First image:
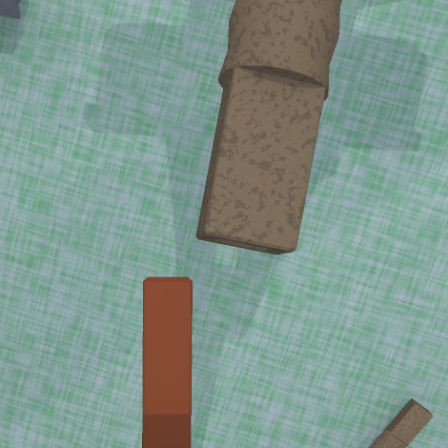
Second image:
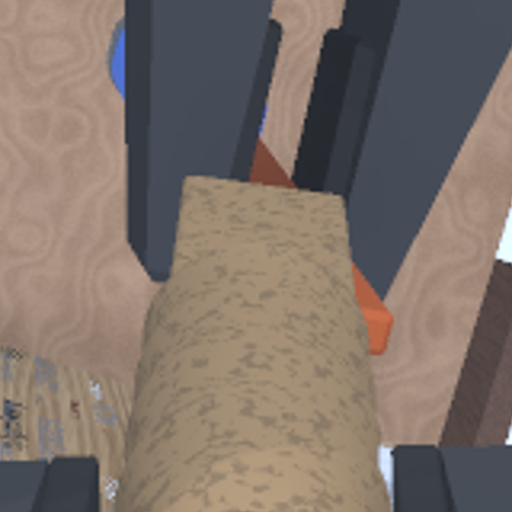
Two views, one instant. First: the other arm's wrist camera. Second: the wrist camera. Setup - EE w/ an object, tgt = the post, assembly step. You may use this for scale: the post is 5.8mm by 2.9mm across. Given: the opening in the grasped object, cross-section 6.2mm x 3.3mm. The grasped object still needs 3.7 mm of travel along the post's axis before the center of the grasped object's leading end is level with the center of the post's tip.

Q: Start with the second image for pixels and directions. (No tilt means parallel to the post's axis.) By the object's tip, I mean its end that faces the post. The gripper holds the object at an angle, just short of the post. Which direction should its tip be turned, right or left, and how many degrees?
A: Left, 11 degrees
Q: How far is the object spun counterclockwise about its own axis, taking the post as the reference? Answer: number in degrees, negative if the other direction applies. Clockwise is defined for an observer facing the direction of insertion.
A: 7
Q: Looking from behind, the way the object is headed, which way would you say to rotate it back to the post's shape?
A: Clockwise.
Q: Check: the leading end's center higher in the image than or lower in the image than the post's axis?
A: Higher
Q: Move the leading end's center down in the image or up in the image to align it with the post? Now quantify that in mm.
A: Down, 7.4 mm
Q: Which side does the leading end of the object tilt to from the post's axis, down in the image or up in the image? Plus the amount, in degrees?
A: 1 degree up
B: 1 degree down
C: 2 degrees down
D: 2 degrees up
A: D
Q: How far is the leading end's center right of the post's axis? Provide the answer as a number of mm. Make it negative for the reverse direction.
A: -6.6
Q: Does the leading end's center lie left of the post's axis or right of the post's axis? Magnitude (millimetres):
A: Left, 6.6 mm
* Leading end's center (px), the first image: (243, 245)
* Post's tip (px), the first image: (168, 277)
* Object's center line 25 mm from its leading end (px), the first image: (285, 18)
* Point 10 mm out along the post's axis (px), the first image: (168, 191)
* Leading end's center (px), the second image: (257, 238)
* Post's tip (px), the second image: (349, 330)
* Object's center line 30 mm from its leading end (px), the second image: (253, 453)
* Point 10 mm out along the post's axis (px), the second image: (388, 388)
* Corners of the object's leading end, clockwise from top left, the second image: (185, 172), (345, 194), (329, 303), (170, 281)
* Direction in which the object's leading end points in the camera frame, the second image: [0.02, -0.11, 0.99]
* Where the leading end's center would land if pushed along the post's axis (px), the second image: (246, 220)
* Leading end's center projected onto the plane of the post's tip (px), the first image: (243, 279)
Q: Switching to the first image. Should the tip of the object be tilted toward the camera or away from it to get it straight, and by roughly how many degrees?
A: Away from the camera, 5°
